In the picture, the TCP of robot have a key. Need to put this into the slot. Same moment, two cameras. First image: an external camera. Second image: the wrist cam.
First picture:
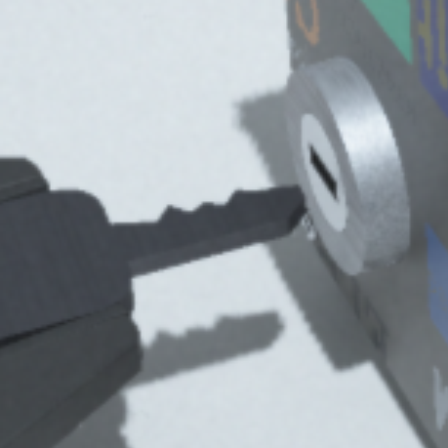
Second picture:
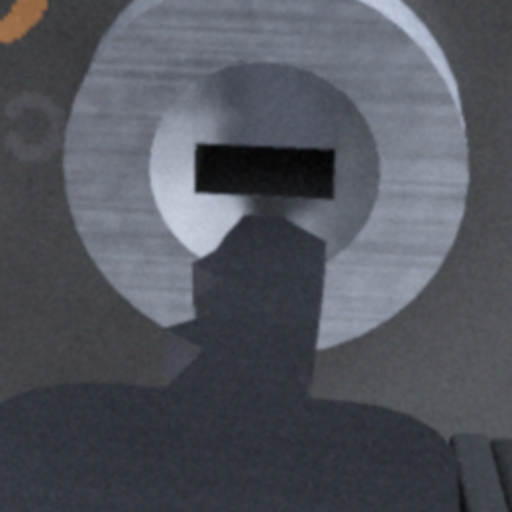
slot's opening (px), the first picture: [323, 172]
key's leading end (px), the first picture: [303, 199]
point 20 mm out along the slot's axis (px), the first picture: [153, 223]
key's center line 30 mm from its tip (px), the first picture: [40, 270]
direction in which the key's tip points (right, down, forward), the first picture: [0.93, -0.21, 0.29]
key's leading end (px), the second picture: [262, 235]
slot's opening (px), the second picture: [264, 171]
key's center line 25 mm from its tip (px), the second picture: [214, 468]
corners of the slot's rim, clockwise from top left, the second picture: [194, 142], [335, 148], [334, 199], [194, 193]
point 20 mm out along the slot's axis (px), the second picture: [245, 332]
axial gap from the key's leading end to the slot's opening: 2.7 mm
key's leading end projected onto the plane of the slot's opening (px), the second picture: [265, 216]
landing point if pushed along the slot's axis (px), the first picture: [325, 192]
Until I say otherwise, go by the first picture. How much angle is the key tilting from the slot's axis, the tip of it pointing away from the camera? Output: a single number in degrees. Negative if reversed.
-1.5
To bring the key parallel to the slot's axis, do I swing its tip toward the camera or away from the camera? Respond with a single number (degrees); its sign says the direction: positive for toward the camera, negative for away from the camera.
-1.5
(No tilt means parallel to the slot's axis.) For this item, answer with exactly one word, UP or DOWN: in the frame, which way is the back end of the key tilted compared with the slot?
UP
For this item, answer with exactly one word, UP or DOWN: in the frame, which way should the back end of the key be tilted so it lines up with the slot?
DOWN
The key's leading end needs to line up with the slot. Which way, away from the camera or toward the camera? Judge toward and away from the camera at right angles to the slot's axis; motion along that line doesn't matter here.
toward
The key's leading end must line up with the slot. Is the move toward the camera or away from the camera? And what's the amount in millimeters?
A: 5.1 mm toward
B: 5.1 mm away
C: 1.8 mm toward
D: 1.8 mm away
C
